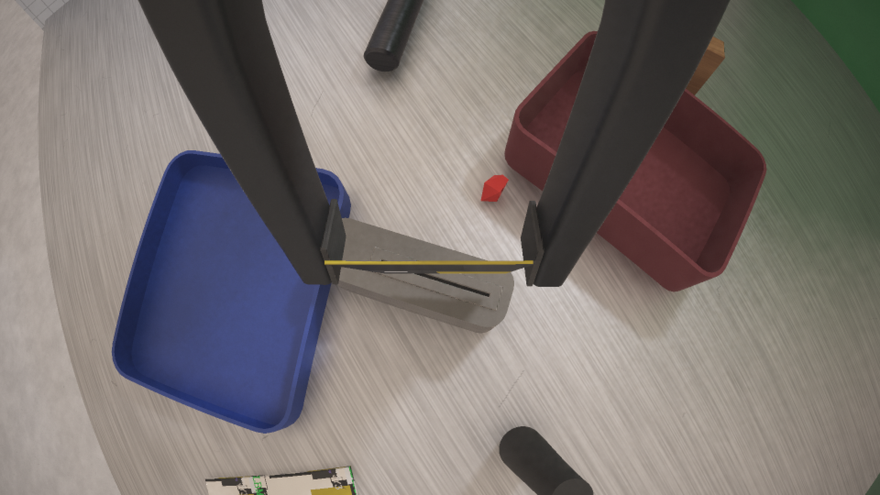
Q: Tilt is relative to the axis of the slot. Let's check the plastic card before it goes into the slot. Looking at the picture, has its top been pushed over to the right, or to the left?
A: Left
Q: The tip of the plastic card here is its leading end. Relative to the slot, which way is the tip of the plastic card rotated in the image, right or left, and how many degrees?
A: Right, 3.3 degrees
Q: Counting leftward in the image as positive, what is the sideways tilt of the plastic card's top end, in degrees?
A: 3.3°
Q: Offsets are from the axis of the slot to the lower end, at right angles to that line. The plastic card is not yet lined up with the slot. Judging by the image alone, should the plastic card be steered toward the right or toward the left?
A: Toward the left
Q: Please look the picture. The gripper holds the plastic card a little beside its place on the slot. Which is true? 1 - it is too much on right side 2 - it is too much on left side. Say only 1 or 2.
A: 1
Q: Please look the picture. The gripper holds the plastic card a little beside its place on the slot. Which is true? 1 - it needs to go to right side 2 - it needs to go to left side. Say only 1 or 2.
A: 2
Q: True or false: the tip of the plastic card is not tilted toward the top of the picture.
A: False
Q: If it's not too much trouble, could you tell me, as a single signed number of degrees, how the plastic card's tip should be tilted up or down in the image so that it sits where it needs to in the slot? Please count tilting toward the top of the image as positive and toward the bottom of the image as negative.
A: -10.5°
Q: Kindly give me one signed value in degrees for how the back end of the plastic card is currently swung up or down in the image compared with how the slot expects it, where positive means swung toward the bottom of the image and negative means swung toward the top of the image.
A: +10.5°
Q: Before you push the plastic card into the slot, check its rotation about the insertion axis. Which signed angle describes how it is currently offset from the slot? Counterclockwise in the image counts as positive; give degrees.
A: +17.4°
